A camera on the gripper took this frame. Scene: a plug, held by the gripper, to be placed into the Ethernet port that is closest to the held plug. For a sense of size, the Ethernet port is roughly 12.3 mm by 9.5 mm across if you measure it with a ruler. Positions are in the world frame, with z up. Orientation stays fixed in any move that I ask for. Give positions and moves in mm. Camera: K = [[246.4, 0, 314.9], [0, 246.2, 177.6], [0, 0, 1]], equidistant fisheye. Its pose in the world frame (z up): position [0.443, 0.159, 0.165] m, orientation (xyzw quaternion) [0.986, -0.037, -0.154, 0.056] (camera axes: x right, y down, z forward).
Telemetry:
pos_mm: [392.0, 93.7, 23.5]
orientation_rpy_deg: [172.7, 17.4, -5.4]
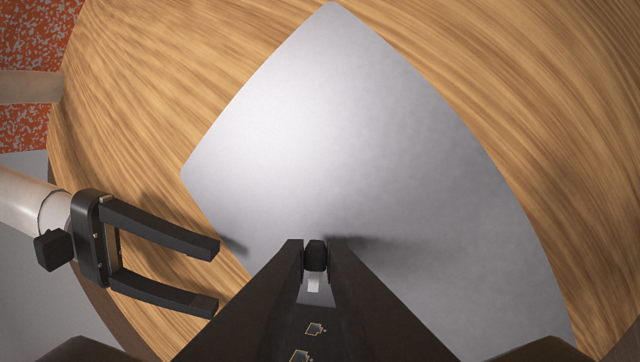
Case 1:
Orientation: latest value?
[172.7, 17.4, -5.4]
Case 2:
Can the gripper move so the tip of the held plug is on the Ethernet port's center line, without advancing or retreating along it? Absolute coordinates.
[389.5, 93.8, 22.0]
